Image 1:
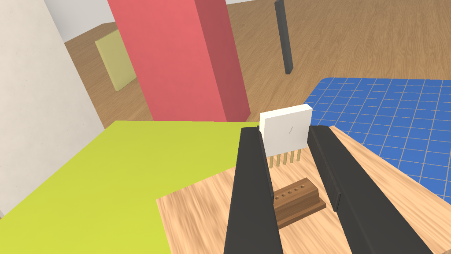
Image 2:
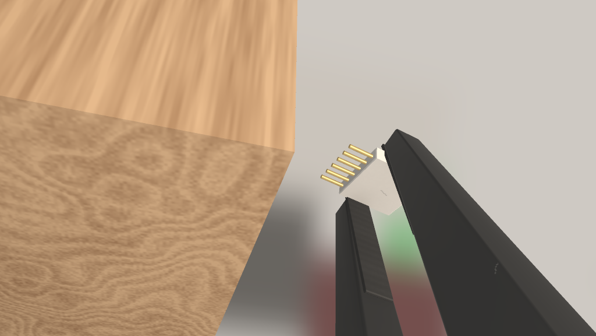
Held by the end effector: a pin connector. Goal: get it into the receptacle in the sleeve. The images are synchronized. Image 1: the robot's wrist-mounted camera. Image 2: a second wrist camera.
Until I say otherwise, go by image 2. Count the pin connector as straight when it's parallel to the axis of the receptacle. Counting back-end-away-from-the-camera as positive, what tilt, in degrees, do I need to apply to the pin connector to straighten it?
-4.0 degrees

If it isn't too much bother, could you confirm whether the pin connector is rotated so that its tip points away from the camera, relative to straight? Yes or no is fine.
No

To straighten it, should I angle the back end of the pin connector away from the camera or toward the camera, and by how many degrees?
Toward the camera, 4.0 degrees

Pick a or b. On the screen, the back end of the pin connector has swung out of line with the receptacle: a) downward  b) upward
a

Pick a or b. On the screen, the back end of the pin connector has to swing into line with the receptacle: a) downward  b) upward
b

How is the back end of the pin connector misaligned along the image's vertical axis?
Tilted down
